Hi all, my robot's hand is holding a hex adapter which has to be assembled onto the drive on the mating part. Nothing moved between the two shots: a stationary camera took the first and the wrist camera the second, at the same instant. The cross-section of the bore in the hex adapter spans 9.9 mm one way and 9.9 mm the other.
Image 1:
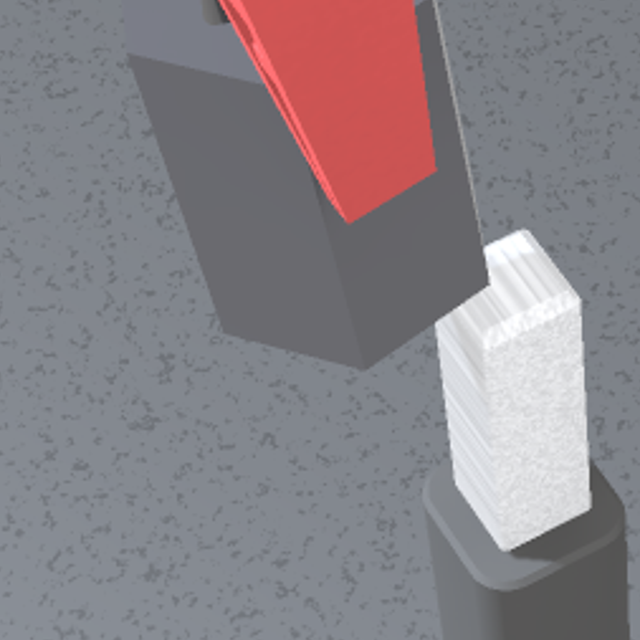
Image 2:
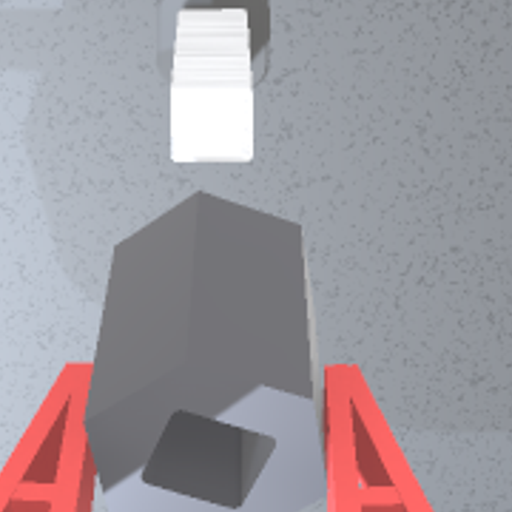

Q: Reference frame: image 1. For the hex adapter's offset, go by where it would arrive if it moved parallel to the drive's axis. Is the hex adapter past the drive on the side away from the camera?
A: No
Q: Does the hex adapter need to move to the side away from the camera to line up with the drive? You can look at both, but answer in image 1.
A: Yes
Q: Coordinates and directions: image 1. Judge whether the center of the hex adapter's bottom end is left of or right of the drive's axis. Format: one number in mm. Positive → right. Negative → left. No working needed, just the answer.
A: -11.9
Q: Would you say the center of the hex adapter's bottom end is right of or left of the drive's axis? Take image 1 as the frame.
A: Left
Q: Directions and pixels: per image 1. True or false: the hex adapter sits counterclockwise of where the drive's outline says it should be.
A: False.
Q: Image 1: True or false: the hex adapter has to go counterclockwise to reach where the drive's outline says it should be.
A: True.
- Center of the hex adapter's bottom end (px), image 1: (349, 251)
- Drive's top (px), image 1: (503, 280)
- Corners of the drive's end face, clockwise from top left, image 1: (438, 268), (521, 228), (569, 291), (485, 332)
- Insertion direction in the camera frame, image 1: [0.04, 0.52, 0.85]
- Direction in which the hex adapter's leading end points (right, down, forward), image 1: [0.11, 0.51, 0.85]
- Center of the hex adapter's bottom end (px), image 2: (215, 279)
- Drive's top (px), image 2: (211, 129)
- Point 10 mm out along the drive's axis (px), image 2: (211, 164)
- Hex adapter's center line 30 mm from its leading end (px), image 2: (208, 454)
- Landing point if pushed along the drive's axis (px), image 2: (215, 228)
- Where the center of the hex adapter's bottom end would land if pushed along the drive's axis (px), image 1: (365, 350)
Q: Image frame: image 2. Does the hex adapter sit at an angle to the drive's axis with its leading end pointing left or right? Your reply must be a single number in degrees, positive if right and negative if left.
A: 1.3
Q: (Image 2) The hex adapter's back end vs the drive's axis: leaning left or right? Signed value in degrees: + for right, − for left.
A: -1.3
